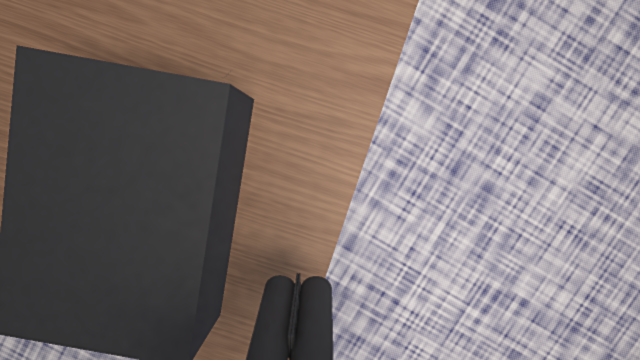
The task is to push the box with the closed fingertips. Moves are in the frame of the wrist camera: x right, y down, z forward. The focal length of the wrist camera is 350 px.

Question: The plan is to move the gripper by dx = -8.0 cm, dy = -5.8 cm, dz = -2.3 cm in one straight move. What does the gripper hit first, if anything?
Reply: The box

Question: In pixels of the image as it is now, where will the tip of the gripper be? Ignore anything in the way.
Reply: (65, 143)
